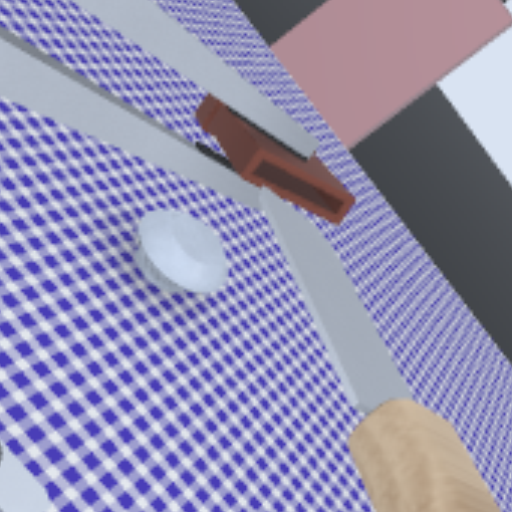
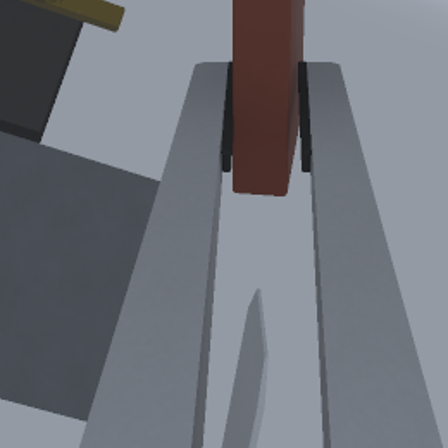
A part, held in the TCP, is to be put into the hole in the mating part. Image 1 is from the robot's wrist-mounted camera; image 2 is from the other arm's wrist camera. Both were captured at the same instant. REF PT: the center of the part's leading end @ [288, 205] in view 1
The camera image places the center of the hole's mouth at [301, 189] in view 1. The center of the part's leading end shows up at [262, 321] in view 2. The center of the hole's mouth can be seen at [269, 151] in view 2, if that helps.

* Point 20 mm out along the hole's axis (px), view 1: [325, 220]
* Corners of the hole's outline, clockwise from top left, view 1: [263, 160], [345, 203], [336, 215], [253, 174]
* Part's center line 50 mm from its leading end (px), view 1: [363, 356]
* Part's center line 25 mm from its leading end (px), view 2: [242, 422]
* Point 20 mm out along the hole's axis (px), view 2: [267, 247]
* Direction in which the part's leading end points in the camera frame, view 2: [0.15, -0.90, -0.41]
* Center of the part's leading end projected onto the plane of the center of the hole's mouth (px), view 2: [264, 189]
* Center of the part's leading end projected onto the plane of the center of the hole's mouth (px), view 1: [259, 165]

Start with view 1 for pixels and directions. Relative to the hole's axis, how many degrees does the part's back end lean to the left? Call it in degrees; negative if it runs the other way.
2.1

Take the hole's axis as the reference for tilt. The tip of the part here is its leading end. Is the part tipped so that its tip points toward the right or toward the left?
Its tip points toward the right.

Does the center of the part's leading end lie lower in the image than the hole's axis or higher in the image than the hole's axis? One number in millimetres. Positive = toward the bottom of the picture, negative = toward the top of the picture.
-9.3

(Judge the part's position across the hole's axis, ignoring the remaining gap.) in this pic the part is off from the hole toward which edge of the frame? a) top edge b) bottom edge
a

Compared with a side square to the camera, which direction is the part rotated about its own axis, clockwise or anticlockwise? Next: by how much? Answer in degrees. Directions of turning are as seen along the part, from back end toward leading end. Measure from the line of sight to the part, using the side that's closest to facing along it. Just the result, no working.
Anticlockwise, 21.4°

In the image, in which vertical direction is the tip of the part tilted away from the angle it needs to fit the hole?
Up

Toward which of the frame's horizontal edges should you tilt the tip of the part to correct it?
Toward the bottom edge

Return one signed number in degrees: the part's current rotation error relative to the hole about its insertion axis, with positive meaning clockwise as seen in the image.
12.3

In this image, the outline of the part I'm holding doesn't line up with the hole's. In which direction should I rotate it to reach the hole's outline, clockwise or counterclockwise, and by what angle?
Counterclockwise, 12.3°.

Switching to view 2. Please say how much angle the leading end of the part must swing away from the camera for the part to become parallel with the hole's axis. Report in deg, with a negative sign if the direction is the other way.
6.2

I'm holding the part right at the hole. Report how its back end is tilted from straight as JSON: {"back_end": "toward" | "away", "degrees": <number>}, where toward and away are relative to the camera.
{"back_end": "away", "degrees": 6.2}

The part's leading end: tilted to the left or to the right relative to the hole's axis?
Right

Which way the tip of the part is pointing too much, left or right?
It points too much to the right.
